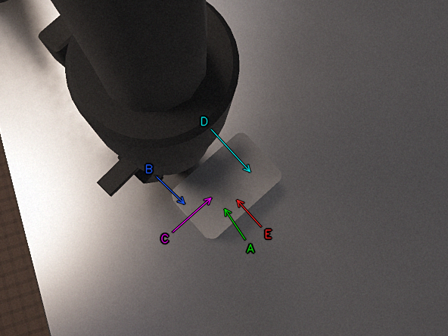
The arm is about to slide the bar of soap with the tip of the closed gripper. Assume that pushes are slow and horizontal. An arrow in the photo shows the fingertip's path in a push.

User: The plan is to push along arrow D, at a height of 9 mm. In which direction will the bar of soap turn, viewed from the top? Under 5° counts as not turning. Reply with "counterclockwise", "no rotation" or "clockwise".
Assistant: clockwise
